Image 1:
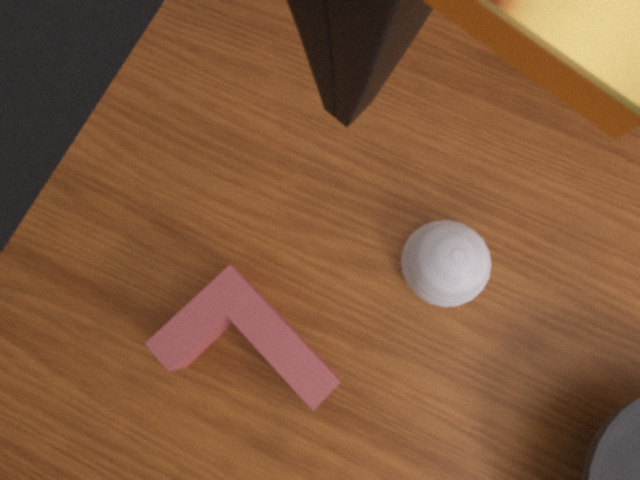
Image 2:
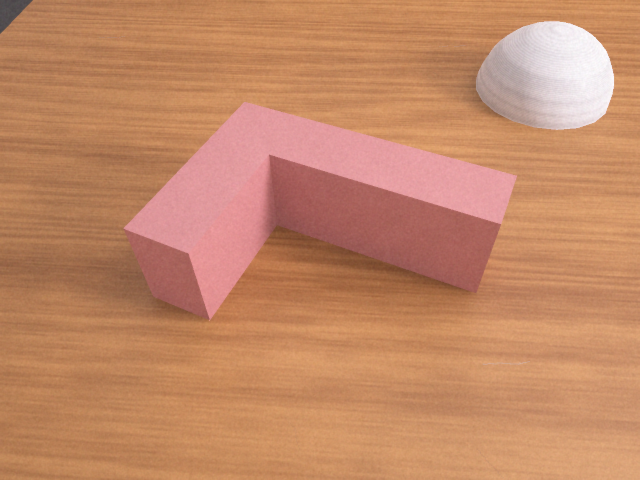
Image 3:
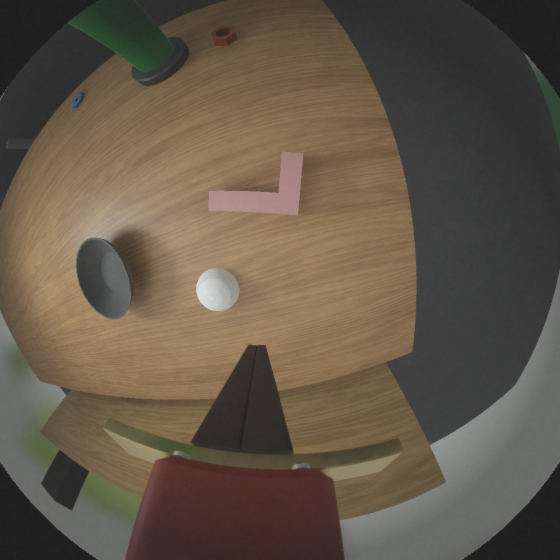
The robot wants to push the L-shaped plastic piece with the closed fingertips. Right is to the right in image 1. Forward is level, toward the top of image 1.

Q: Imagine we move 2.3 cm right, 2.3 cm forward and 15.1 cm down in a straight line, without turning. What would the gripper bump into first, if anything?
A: Nothing
